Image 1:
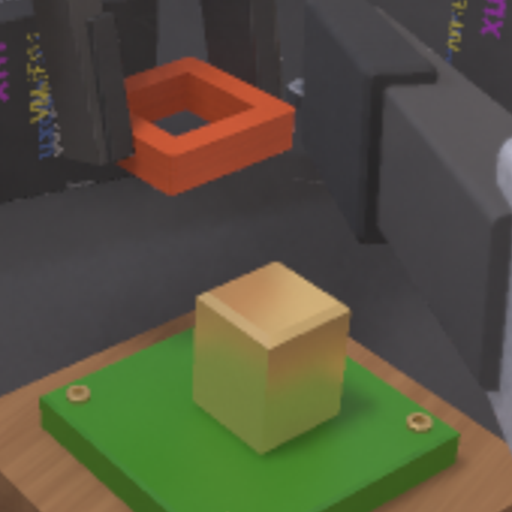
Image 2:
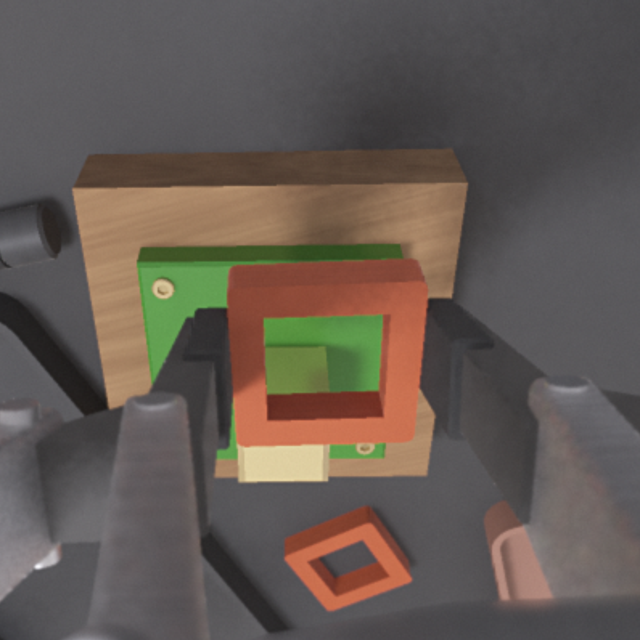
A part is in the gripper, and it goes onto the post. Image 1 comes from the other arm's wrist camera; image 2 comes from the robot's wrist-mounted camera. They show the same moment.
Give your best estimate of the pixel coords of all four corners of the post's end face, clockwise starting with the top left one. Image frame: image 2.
[242, 420], [324, 419], [322, 480], [245, 481]
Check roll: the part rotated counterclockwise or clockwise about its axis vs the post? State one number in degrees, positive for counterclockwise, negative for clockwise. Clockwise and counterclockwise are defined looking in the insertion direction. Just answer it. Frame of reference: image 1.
1.0
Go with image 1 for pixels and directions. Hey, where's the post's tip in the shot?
[273, 297]
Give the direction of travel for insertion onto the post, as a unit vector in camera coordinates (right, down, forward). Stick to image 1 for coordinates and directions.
[0.03, 0.83, 0.56]
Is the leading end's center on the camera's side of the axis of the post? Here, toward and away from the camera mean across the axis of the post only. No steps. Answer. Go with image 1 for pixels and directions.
No
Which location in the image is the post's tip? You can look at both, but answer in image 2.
[283, 451]
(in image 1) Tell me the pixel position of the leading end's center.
[180, 142]
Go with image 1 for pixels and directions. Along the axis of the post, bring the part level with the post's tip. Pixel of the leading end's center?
[178, 203]
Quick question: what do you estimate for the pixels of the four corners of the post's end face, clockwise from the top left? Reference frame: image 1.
[207, 291], [276, 261], [340, 302], [270, 335]
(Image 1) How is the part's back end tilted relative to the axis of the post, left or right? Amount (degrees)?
Left, 0.2°
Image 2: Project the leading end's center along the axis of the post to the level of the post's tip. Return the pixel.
[319, 303]
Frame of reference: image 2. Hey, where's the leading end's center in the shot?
[323, 344]
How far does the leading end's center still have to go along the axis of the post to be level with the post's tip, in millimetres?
14.2 mm
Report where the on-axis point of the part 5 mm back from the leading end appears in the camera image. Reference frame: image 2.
[324, 359]
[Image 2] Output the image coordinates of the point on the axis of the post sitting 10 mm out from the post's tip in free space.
[283, 482]
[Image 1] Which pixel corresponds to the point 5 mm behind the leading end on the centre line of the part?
[181, 119]
